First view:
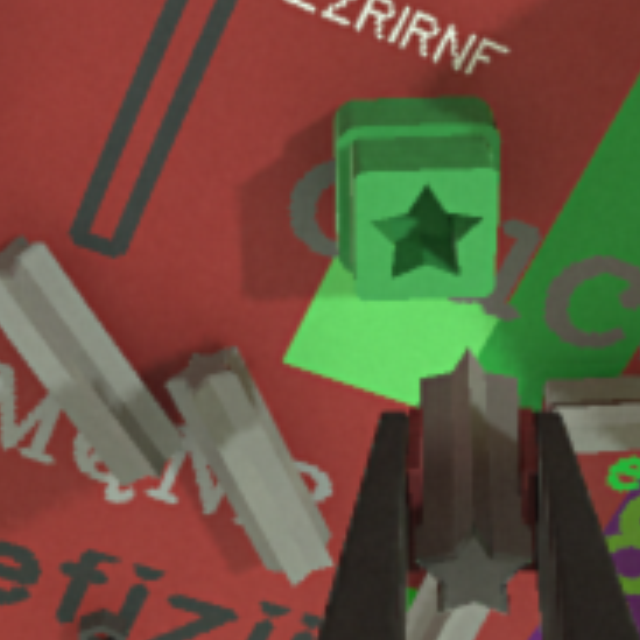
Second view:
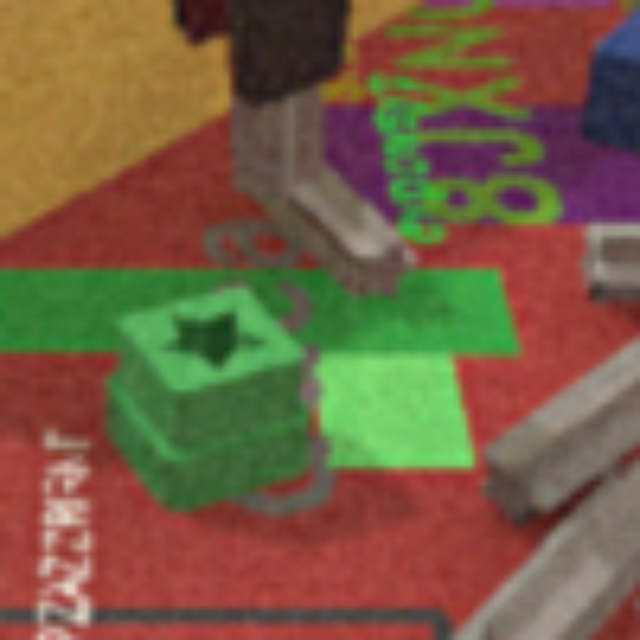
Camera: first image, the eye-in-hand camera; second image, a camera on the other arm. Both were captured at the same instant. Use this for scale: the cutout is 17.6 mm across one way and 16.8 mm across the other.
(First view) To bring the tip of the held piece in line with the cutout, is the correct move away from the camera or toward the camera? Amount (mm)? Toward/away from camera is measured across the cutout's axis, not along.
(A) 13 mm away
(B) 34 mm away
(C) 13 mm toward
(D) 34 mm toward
C
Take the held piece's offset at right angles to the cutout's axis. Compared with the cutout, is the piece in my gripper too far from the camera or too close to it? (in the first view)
It's too far from the camera.
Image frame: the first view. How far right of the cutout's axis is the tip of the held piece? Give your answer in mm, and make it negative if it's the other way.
1
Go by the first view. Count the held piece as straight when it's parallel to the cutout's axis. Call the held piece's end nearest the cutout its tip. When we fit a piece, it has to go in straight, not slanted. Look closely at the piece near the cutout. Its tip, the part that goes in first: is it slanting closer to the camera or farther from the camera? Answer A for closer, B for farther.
B
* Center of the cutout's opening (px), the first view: (426, 236)
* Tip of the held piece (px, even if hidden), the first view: (468, 389)
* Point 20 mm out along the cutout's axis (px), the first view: (440, 305)
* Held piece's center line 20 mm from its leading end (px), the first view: (470, 458)
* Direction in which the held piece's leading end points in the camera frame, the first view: [-0.02, -0.38, 0.93]
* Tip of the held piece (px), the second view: (275, 178)
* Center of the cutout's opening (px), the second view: (210, 337)
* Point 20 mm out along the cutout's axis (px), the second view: (214, 229)
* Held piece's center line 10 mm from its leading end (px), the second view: (274, 127)
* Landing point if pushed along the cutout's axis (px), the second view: (268, 306)
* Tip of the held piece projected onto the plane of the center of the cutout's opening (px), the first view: (449, 304)
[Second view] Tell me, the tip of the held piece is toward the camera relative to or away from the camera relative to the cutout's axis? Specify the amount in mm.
Away, 10 mm
